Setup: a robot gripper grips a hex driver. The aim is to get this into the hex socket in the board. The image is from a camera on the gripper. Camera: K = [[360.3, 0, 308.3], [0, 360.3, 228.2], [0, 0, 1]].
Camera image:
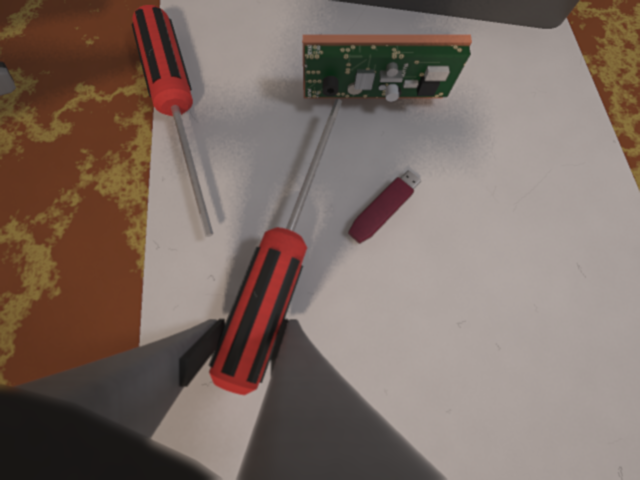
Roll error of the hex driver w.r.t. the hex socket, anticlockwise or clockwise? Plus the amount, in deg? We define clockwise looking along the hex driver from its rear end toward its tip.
Hard to tell from this view: somewhere between 11° clockwise and 32° anticlockwise. A closer look or another angle would help.
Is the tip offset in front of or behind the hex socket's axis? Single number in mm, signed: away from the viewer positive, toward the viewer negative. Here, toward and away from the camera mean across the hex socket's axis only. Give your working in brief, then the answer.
Tip at [338, 101], hex socket at [330, 91]
Gap along the axis ≈ 2.6 mm
Pushed straight in, it lands at [338, 96]
Its miss has a component of 5.5 px away from the viewer
Scale that way ≈ 1.48 px/mm
Offset = 5.5 / 1.48 = 3.7 mm
So: 3.7
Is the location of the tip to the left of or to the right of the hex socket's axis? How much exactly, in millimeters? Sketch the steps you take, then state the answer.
Tip at [338, 101], hex socket at [330, 91]
Gap along the axis ≈ 2.6 mm
Pushed straight in, it lands at [338, 96]
Its miss has a component of 7.9 px to the right
Scale that way ≈ 2.21 px/mm
Offset = 7.9 / 2.21 = 3.6 mm
So: Right, 3.6 mm
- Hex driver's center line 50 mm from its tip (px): [302, 196]
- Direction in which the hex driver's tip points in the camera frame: [0.32, -0.90, 0.30]
